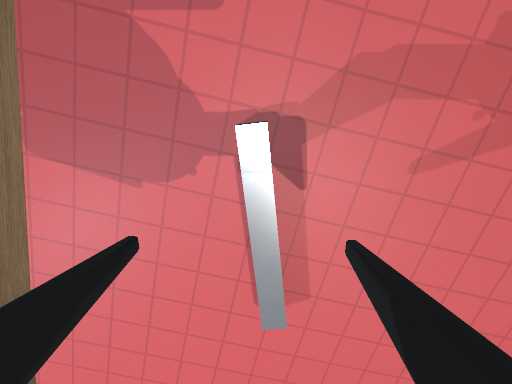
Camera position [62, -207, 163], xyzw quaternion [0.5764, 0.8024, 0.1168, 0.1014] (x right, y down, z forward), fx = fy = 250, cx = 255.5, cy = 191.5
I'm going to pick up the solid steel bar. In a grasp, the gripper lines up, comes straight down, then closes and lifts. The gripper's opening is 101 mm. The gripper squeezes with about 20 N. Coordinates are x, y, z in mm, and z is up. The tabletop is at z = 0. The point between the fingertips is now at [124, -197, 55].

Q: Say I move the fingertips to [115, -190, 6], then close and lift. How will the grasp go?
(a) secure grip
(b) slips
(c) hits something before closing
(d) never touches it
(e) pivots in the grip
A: a

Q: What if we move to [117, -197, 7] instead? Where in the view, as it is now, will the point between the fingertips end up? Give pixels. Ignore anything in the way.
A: [250, 198]
